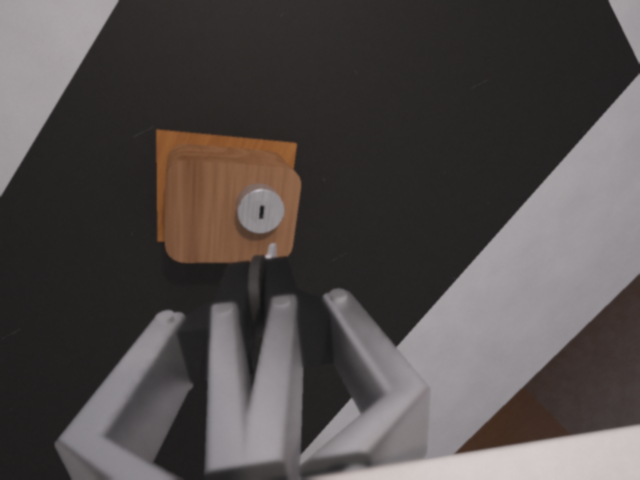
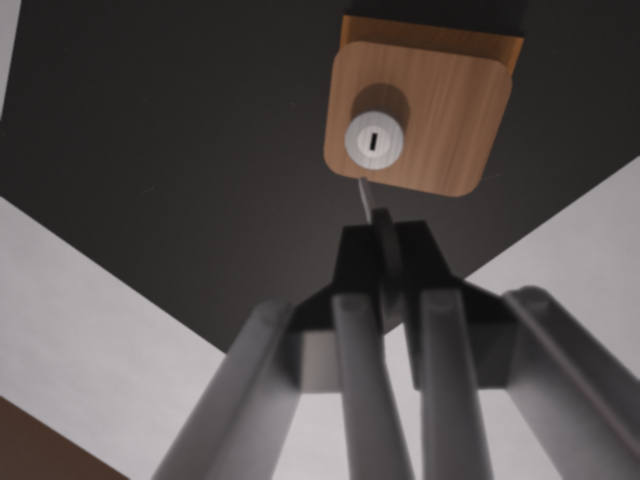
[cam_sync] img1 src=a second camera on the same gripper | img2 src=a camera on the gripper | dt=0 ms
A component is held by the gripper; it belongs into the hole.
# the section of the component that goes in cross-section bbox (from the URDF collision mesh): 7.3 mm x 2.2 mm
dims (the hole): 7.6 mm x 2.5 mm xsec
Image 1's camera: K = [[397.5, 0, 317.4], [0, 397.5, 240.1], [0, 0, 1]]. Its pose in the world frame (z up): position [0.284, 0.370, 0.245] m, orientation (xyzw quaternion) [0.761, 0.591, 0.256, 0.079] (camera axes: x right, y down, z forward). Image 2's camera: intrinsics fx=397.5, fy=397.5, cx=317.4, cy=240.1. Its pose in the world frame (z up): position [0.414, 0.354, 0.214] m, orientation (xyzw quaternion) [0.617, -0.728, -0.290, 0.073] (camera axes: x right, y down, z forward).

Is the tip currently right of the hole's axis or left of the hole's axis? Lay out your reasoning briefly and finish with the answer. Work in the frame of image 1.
Tip at (273, 245), hole at (261, 212)
Gap along the axis ≈ 41.2 mm
Pushed straight in, it lands at (257, 211)
Its miss has a component of 3.1 px left
Scale that way ≈ 1.93 px/mm
Offset = 3.1 / 1.93 = 1.6 mm
Answer: left
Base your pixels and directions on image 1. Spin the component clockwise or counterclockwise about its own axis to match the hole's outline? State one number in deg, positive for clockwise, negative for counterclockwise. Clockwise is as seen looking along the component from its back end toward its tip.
13
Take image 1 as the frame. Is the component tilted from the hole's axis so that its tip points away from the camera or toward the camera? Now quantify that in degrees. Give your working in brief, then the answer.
Tip at (273, 245)
50 mm back along its center line: (258, 307)
If it were straight, that would be at (304, 312)
The difference has a component of 21.2 px toward the camera
At about 2.51 px/mm, that's 21.2 / 2.51 = 8.4 mm
Its back end leans asin(8.4 / 50) = 10° that way, so its tip points away from the camera
Answer: 10° away
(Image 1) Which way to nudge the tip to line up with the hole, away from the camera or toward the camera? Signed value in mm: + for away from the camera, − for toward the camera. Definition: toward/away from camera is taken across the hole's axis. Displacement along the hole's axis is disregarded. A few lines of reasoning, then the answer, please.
Image 1: tip at (273, 245), hole at (261, 212)
Image 2: tip at (362, 182), hole at (373, 141)
Let g be the gap along the axis, d the offset away from image 1's camera, and s the offset to the right in image 1
s ≈ -1.6 mm
In image 1 it looks 15.3 mm out along the axis: 0.4 g + 0.92 d + 0.01 s = 15.3
In image 2 it looks 13.2 mm out along the axis: 0.32 g - 0.7 d + 0.64 s = 13.2
Solving: g = 41.4 mm, d = -1.4 mm
Answer: 1.4
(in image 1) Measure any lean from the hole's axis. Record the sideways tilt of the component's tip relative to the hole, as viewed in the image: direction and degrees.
Right, 14°
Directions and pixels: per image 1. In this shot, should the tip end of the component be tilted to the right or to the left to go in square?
It should be tilted to the left.
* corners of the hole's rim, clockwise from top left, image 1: (259, 205), (264, 205), (263, 219), (258, 218)
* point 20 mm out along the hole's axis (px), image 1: (268, 227)
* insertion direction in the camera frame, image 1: [-0.30, -0.42, 0.86]
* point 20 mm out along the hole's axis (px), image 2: (366, 158)
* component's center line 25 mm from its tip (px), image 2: (374, 224)
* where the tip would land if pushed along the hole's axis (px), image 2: (378, 143)
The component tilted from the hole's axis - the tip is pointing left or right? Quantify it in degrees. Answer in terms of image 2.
17° left
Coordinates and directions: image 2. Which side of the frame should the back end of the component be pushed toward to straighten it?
Left
